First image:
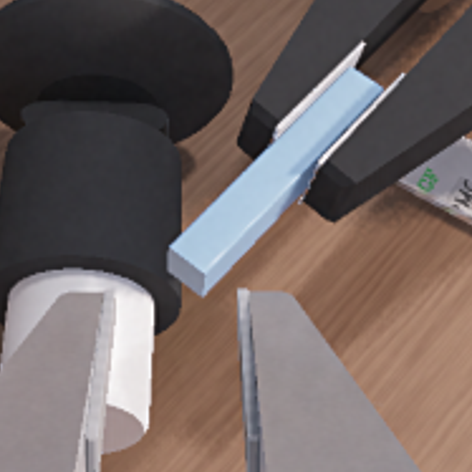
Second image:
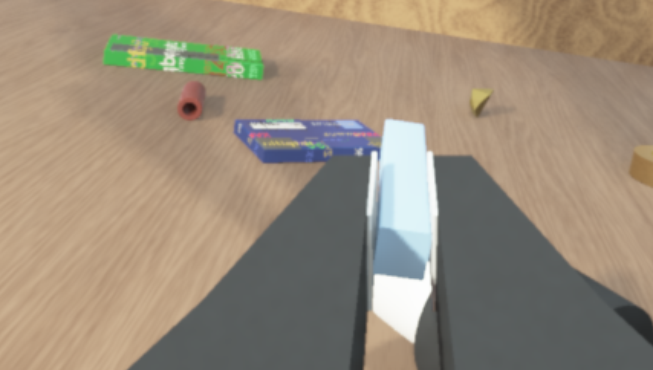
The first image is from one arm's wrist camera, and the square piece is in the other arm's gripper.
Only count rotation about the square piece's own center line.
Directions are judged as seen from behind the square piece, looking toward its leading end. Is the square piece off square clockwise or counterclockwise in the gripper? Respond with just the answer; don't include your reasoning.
clockwise
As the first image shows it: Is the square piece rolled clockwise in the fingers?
no
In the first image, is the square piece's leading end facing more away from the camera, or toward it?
toward
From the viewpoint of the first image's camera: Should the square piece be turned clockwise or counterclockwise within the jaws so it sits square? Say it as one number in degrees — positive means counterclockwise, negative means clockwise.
-9
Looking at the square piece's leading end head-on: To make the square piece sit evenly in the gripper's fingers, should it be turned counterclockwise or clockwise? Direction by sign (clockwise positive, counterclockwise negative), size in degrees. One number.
9
